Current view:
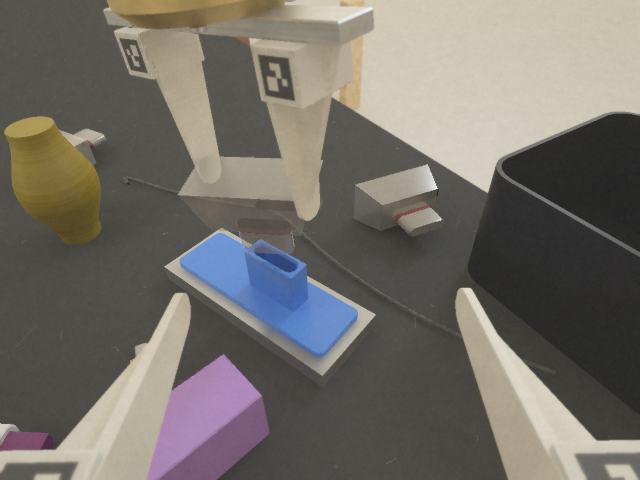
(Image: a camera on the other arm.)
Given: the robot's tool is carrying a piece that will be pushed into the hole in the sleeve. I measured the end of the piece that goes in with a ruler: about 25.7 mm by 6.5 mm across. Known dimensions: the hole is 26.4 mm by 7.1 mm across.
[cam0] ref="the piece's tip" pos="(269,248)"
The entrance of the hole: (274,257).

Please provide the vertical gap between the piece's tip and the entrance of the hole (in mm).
5.8 mm

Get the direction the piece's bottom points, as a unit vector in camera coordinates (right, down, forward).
[0.08, 0.71, 0.70]

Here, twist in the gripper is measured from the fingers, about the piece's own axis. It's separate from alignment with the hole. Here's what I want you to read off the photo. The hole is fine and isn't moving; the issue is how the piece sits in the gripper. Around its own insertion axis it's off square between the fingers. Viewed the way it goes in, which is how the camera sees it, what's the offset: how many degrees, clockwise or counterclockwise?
28 degrees counterclockwise

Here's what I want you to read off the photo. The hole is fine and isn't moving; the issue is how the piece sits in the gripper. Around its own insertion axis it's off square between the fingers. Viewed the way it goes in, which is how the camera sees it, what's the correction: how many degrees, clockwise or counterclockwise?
28 degrees clockwise

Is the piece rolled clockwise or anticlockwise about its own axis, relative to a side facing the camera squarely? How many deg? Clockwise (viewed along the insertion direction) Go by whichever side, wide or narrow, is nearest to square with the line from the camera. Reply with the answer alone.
Clockwise, 24 degrees

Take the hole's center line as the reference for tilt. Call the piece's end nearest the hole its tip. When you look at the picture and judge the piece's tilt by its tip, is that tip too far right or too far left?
The tip is too far right.

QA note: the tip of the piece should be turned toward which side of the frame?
Left

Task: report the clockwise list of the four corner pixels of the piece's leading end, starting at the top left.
(247,242), (294,246), (291,255), (243,251)

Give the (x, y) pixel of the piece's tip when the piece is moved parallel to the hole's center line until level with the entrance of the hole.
(270,257)

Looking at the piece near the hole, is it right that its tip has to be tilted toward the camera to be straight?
Yes

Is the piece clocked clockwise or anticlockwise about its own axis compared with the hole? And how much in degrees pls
Anticlockwise, 28 degrees

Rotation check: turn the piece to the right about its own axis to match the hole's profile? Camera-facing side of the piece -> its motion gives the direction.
No

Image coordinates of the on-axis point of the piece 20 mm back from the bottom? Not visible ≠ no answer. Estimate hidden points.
(261,218)

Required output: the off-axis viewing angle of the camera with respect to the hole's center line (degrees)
47 degrees

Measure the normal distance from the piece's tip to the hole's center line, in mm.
2.2 mm
